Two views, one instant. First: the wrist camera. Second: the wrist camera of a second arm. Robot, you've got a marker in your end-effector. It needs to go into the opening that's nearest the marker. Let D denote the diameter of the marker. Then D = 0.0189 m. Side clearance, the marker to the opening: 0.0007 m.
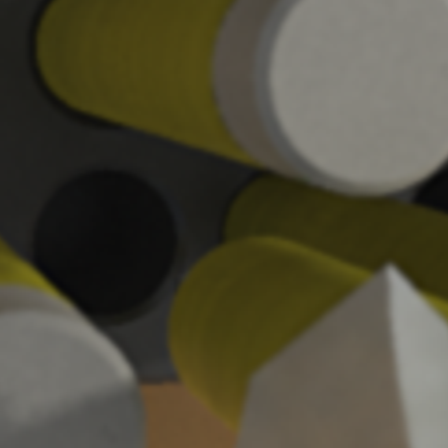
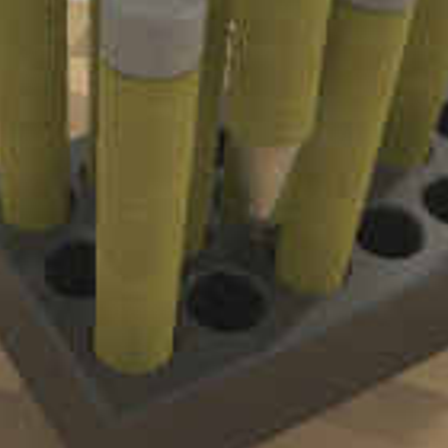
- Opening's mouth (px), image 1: (107, 244)
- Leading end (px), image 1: (180, 281)
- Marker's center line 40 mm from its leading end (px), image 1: (267, 334)
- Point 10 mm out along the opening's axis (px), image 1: (123, 254)
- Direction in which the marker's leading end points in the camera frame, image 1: [-0.26, 0.01, 0.97]
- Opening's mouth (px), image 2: (225, 298)
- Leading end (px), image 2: (255, 238)
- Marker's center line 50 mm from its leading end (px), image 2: (274, 69)
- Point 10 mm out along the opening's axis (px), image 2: (230, 272)
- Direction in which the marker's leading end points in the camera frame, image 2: [0.03, 0.62, 0.78]
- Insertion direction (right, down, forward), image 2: [-0.01, 0.61, 0.79]
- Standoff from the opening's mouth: 21.3 mm
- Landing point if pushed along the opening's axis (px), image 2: (244, 296)
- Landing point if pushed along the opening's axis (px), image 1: (141, 255)

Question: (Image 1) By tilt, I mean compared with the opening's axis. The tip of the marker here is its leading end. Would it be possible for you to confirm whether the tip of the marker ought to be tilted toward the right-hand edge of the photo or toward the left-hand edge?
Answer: It ought to be tilted toward the left-hand edge.

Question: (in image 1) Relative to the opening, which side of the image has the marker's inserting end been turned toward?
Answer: Right

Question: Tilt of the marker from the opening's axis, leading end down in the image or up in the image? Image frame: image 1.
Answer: Down

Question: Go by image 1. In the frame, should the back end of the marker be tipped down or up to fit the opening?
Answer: down

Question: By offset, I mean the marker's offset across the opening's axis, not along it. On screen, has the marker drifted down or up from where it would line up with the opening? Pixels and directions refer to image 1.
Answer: Down

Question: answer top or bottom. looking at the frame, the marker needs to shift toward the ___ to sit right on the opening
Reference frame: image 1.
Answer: top
